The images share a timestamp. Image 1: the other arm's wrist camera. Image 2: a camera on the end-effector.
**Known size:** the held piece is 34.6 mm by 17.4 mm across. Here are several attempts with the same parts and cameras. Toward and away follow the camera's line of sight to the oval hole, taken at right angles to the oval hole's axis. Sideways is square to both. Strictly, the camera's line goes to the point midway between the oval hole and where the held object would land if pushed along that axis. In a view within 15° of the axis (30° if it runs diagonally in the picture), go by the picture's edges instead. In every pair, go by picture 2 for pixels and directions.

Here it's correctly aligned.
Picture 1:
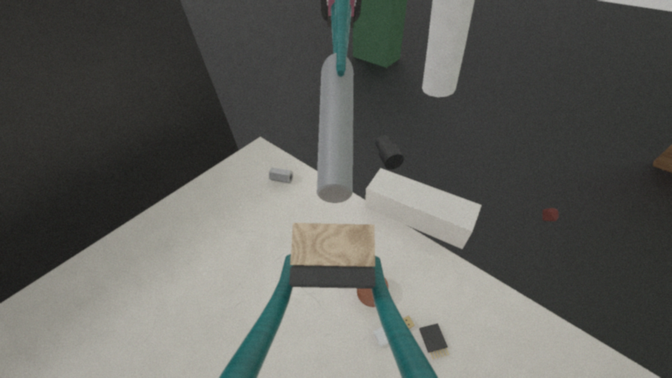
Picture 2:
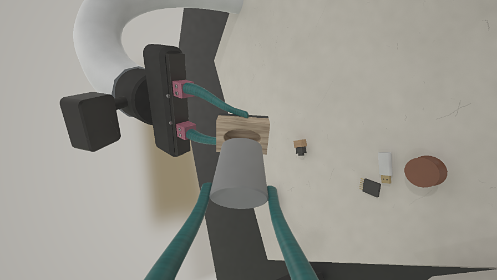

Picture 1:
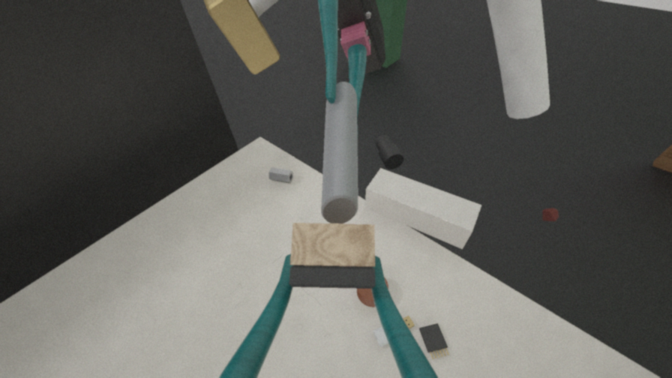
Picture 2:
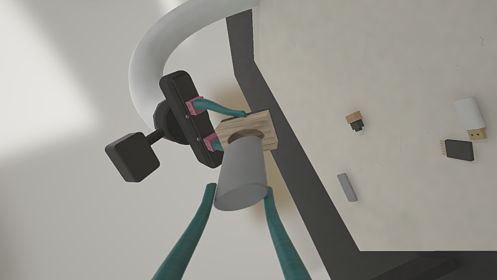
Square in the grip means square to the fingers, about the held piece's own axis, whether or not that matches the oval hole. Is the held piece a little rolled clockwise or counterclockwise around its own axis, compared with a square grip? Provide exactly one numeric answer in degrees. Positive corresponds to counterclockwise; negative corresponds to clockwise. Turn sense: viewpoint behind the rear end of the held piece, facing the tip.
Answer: 27.2

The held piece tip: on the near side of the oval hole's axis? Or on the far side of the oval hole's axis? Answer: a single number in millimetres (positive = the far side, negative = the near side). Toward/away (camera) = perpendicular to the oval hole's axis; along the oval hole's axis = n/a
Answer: 2.7

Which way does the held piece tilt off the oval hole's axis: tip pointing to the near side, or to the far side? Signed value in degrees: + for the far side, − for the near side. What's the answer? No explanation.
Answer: 7.7

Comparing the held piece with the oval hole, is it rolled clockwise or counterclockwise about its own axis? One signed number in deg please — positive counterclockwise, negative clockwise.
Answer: 4.4

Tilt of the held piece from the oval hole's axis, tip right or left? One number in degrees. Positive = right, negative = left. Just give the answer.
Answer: -9.1

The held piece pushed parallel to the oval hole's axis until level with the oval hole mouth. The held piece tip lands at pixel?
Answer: (245, 141)

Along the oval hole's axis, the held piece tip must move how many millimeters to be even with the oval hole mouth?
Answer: 8.7 mm

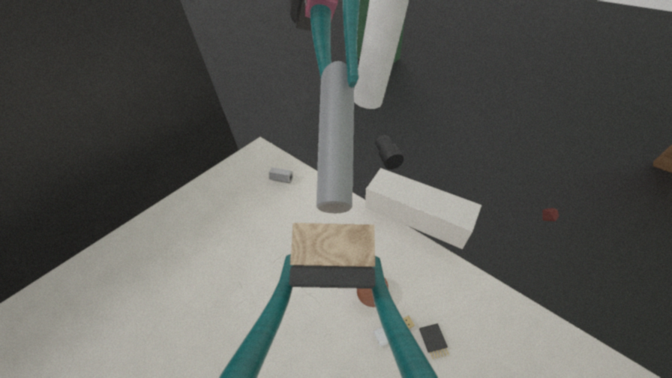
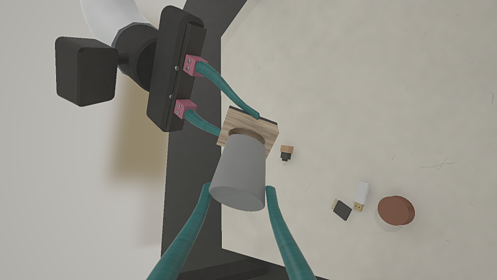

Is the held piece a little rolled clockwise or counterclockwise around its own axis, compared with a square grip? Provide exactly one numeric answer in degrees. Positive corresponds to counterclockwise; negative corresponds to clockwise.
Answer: -16.4

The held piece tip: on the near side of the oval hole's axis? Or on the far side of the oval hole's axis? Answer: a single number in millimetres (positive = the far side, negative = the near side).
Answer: 0.0

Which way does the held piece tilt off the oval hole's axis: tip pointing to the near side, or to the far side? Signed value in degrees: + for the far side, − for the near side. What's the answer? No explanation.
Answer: 0.8

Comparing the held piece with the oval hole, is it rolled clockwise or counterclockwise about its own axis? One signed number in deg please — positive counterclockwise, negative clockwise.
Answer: 0.5

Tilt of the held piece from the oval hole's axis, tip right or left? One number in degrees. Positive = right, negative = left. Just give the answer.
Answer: 3.0

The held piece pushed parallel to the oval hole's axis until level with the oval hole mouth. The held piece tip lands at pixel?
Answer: (247, 138)

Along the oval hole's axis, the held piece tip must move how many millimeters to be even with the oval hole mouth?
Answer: 10.7 mm
